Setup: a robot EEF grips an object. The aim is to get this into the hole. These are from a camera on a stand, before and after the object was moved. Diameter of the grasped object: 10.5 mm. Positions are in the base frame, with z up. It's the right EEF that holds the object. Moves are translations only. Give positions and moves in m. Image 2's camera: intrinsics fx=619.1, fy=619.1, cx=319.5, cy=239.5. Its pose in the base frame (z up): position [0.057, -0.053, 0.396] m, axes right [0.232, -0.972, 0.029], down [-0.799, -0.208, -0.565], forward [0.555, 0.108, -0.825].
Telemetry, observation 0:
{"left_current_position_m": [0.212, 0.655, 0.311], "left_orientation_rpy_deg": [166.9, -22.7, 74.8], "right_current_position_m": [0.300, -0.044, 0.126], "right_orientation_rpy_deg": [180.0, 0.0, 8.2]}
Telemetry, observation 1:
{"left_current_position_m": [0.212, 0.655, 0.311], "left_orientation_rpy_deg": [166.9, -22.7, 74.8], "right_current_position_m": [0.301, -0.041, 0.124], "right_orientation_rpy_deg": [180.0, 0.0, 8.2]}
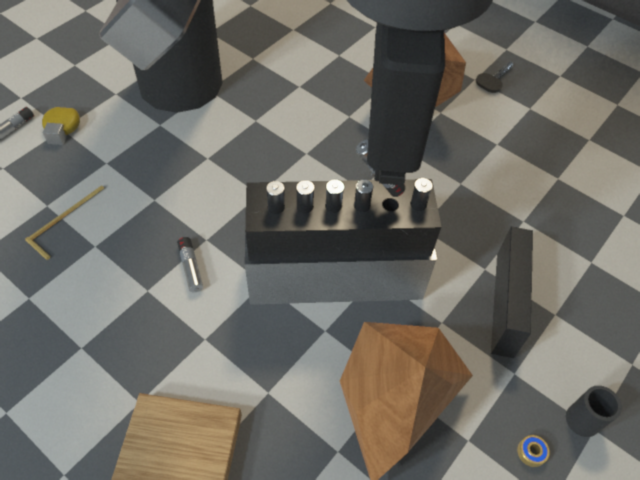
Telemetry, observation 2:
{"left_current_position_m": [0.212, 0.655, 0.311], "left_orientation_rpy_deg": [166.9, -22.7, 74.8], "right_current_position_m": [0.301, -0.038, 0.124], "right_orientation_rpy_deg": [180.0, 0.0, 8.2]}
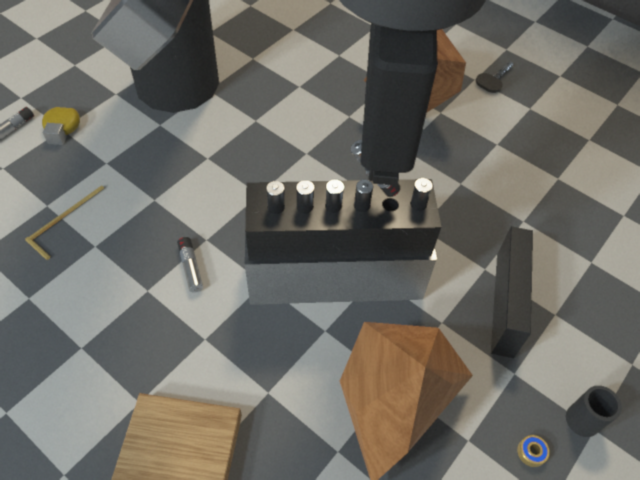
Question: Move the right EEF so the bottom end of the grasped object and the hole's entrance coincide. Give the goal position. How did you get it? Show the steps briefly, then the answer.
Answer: Now at [0.301, -0.038, 0.124]
Move by [0.000, 0.000, -0.014]
x: 0.301 + 0.000 = 0.301
y: -0.038 + 0.000 = -0.038
z: 0.124 - 0.014 = 0.110
=> [0.301, -0.038, 0.110]
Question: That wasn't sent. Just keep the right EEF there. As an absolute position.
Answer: [0.301, -0.038, 0.124]
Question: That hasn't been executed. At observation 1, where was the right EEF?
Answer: [0.301, -0.041, 0.124]
